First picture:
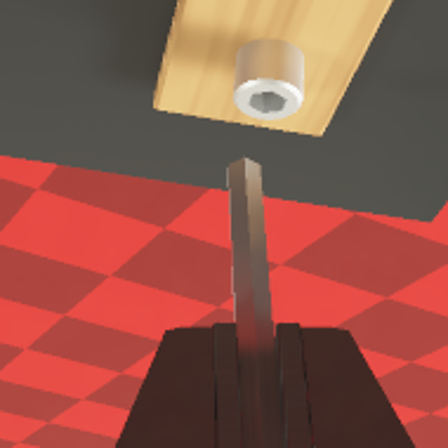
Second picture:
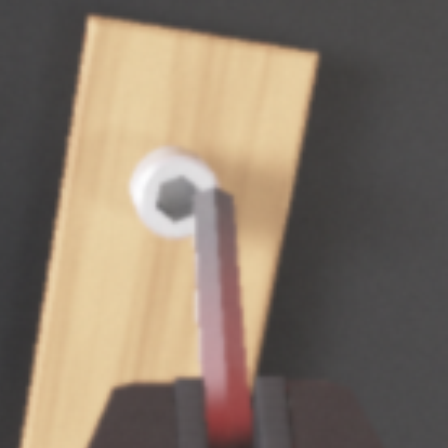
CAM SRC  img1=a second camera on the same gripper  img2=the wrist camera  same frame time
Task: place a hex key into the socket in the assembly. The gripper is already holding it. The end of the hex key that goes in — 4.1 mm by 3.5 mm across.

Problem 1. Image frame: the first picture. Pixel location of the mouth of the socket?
x=267, y=102
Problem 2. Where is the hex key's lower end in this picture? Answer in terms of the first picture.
x=243, y=171
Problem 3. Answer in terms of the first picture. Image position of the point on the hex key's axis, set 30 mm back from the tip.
x=255, y=361
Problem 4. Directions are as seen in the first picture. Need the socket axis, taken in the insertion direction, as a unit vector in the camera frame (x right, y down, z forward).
[0.08, -0.90, 0.42]
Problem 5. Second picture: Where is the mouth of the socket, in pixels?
x=178, y=199
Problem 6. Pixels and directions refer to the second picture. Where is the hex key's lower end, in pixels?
x=212, y=203
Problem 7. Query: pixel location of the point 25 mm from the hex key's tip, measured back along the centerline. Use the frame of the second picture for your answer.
x=225, y=402
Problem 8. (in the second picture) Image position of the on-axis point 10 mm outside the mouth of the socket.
x=190, y=222
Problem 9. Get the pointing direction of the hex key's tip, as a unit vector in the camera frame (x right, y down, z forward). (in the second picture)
[0.00, -0.65, 0.76]
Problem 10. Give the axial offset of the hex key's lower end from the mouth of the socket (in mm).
8 mm
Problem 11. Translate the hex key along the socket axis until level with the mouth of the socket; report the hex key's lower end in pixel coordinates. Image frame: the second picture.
x=201, y=184
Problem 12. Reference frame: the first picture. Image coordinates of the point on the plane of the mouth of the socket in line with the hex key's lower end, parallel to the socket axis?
x=248, y=107
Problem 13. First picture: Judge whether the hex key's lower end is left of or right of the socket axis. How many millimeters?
Left, 2 mm
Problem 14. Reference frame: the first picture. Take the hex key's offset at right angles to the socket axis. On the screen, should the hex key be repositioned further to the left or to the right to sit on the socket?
It should be repositioned further to the right.
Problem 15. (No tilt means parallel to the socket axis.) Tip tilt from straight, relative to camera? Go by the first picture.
24° away from the camera.
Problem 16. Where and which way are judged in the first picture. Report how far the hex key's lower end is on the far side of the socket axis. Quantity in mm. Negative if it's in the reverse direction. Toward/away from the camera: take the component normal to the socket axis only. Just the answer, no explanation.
1
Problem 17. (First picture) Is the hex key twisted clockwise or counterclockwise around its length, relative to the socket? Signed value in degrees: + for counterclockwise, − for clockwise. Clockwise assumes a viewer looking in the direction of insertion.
11
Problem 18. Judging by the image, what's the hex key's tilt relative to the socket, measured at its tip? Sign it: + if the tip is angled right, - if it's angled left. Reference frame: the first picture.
-5°
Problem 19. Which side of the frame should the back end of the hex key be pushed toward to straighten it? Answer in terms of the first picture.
Left
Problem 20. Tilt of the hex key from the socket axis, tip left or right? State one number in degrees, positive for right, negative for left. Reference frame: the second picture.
4
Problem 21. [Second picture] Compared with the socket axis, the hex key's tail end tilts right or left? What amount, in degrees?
Left, 4 degrees
